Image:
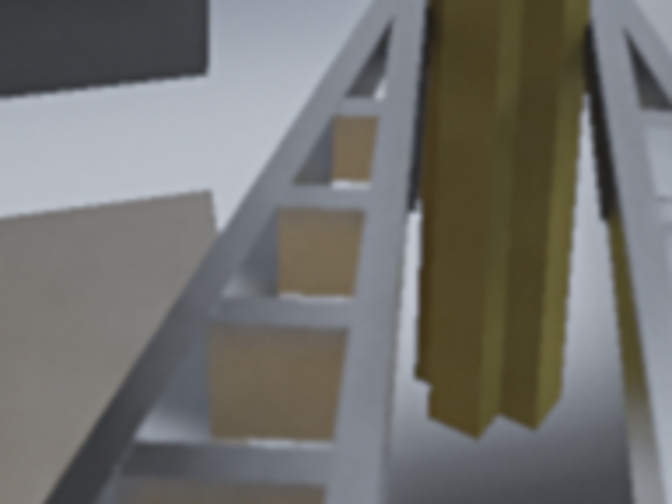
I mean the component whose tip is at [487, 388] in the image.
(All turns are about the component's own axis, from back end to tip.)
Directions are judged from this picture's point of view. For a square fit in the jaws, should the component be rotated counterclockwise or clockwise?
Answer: counterclockwise
